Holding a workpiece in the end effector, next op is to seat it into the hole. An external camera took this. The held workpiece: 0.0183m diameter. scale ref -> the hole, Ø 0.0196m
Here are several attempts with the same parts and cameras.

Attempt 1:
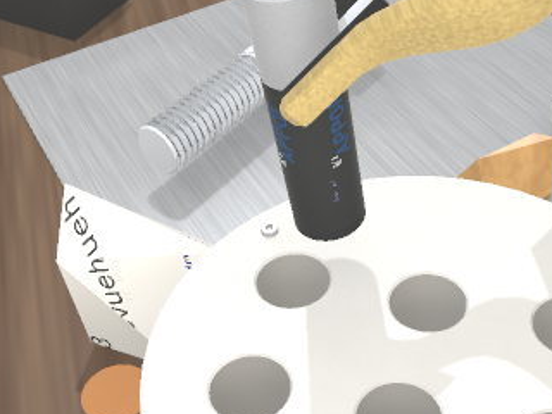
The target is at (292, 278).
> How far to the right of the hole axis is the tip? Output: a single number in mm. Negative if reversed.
11.1
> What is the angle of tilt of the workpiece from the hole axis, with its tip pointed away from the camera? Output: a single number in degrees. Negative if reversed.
1
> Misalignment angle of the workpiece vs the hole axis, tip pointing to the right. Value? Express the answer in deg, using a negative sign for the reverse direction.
5
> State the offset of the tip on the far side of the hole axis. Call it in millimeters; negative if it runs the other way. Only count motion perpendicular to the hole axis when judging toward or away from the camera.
6.8
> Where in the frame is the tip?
(330, 216)
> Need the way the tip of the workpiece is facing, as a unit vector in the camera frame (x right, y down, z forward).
[0.16, 0.63, 0.76]
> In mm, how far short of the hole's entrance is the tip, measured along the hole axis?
14.6 mm

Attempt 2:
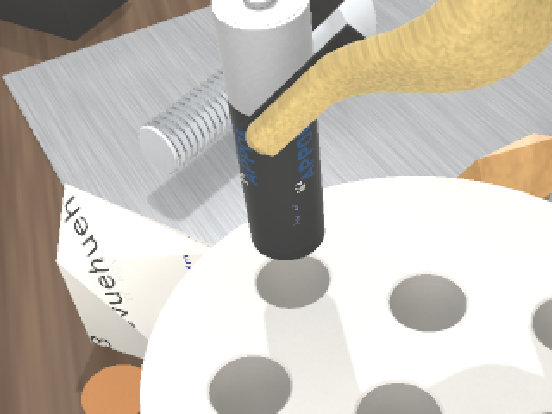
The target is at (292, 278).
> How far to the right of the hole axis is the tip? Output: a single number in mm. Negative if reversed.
0.2
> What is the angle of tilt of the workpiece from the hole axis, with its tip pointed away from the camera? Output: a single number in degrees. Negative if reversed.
5
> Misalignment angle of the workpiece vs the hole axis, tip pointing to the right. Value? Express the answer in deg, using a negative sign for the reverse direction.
0
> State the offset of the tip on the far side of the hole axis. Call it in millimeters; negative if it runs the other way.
-0.4
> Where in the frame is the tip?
(288, 233)
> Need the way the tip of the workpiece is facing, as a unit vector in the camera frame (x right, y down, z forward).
[0.06, 0.58, 0.81]
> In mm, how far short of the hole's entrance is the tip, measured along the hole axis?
16.8 mm

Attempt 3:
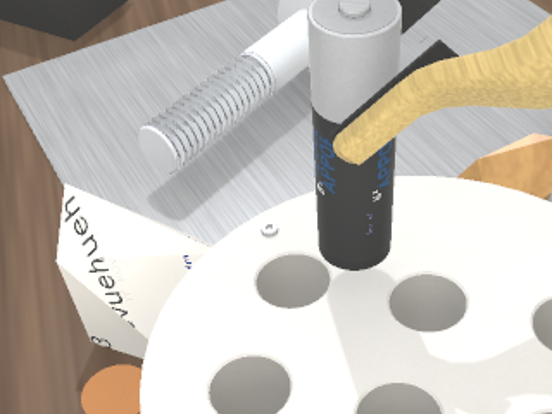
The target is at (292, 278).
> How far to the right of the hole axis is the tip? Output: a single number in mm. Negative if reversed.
16.6
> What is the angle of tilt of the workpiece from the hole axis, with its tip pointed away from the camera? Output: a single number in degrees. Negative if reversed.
2
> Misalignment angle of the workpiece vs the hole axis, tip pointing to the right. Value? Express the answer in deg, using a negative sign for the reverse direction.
-1
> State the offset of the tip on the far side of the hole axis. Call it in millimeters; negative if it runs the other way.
0.3
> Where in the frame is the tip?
(354, 245)
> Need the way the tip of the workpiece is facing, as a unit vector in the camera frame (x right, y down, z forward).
[0.04, 0.63, 0.78]
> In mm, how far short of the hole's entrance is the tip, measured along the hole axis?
10.3 mm

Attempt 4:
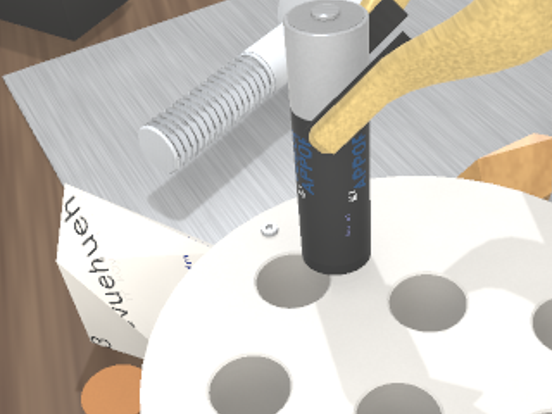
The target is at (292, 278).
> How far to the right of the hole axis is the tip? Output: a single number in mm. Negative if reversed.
12.1
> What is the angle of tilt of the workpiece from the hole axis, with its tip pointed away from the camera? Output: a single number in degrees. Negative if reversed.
-6
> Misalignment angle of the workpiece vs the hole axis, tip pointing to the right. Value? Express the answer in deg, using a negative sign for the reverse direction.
-1
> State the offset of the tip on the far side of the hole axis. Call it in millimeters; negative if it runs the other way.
5.9
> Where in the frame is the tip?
(336, 254)
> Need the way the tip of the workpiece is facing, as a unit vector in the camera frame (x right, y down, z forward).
[0.06, 0.72, 0.69]
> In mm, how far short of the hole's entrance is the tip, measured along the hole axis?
1.7 mm

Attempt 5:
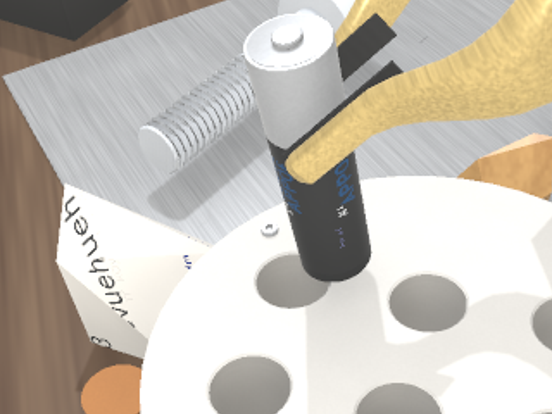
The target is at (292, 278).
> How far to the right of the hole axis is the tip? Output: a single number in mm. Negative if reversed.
11.8
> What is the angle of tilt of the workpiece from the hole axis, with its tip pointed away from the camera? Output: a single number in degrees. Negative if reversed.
4
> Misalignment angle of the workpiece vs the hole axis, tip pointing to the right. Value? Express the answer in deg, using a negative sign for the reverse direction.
6
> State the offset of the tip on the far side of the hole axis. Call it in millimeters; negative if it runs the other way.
0.5
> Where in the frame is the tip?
(336, 255)
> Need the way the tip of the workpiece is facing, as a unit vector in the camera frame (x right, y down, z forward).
[0.17, 0.58, 0.79]
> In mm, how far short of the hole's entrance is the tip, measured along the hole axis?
6.7 mm

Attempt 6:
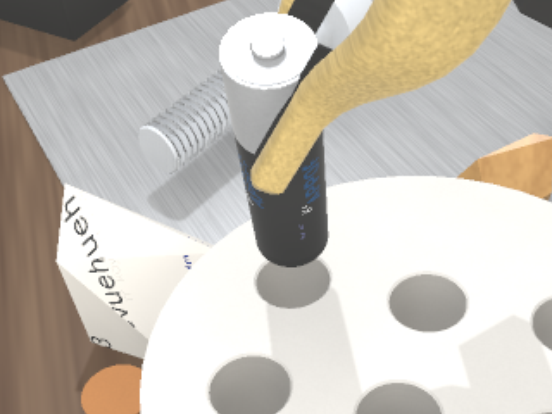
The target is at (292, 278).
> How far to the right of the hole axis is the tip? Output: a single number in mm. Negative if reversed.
1.1
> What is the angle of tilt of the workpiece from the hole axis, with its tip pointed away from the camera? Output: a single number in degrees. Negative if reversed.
15
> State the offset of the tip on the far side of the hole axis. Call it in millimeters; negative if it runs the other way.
1.4
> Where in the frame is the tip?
(292, 236)
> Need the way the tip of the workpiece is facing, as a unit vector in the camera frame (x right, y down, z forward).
[0.05, 0.43, 0.90]
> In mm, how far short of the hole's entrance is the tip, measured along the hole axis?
14.0 mm
